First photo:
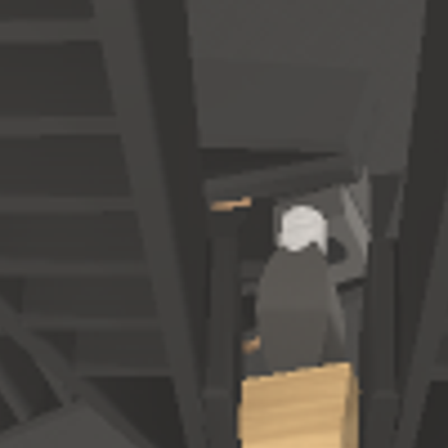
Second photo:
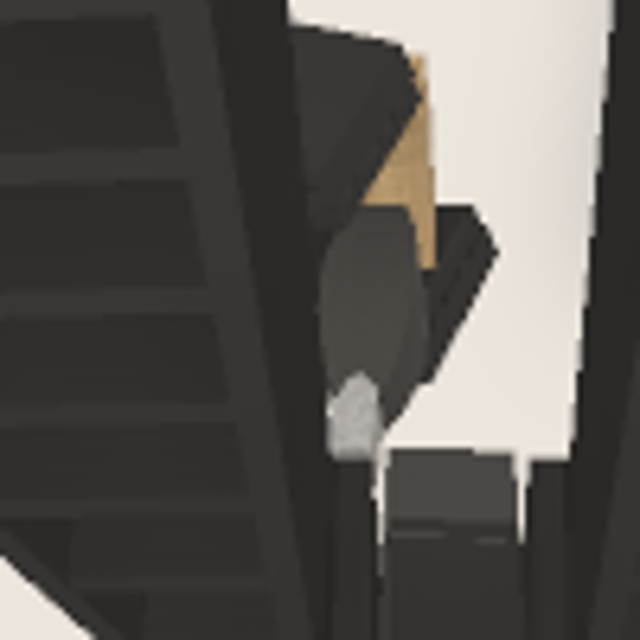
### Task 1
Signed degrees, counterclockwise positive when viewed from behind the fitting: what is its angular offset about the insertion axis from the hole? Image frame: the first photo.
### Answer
-9.2

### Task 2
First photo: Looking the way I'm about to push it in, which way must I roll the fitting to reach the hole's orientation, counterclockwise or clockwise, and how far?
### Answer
Counterclockwise, 9.2°.

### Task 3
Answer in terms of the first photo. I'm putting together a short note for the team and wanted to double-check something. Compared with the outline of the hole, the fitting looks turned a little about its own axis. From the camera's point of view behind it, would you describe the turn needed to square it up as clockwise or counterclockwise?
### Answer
Counterclockwise

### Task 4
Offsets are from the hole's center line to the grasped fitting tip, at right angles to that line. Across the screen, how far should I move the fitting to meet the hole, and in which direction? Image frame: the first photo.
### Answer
2.1 mm to the right

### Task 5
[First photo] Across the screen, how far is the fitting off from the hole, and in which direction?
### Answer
2.1 mm to the left

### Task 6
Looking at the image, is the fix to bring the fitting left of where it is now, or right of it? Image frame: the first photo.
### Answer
The fix is to bring it right.

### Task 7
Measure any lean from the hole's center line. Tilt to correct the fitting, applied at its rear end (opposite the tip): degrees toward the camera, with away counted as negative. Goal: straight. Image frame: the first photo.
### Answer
4.7°

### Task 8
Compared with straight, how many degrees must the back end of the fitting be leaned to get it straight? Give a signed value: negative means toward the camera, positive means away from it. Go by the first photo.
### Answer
-4.7°

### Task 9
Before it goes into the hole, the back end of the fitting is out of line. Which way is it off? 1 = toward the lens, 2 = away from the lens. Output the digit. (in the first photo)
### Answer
2

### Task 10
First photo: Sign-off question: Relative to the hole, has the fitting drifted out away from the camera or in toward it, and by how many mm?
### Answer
In toward the camera, 5.5 mm

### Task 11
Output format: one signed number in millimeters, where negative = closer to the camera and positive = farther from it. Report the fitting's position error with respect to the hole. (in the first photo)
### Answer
-5.5

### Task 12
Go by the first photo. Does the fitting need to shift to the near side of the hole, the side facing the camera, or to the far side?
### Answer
far
